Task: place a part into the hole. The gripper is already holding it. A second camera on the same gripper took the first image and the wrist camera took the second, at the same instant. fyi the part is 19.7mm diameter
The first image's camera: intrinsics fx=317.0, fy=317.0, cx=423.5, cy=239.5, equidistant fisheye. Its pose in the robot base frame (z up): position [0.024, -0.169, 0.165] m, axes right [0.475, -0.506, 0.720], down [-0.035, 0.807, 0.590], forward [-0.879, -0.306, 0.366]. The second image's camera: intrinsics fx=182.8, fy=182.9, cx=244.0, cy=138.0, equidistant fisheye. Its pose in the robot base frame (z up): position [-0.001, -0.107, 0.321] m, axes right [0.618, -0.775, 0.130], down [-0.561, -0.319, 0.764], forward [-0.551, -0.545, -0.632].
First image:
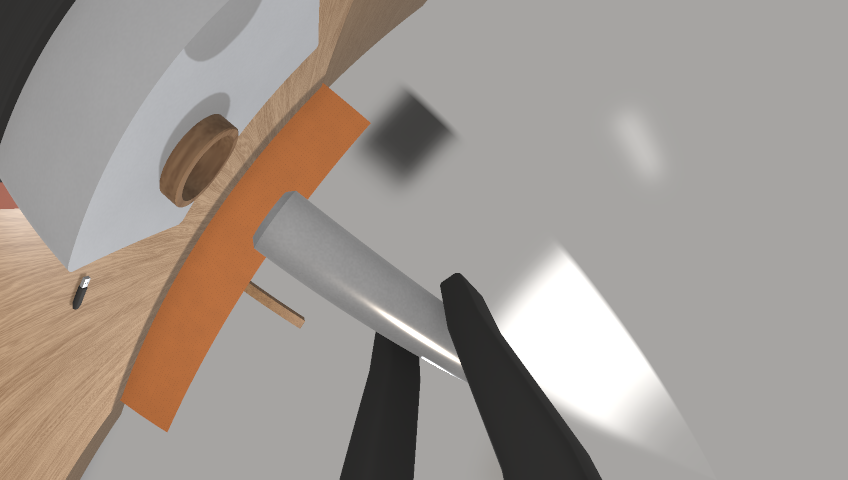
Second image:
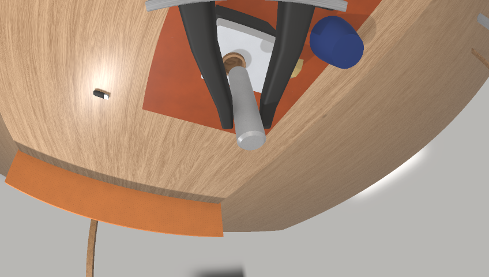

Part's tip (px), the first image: (269, 214)
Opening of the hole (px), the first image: (208, 168)
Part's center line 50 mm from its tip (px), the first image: (404, 312)
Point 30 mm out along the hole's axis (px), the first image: (285, 230)
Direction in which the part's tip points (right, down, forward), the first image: [-0.72, -0.59, -0.37]
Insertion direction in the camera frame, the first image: [-0.72, -0.59, -0.37]
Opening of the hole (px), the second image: (233, 65)
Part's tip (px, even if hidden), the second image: (238, 73)
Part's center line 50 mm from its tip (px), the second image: (244, 104)
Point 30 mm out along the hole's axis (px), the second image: (235, 79)
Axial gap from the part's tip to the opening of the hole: 23.6 mm
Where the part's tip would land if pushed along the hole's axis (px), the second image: (235, 63)
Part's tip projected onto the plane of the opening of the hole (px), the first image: (206, 163)
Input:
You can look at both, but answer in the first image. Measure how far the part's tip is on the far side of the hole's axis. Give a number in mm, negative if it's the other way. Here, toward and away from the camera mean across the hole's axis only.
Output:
-3.9
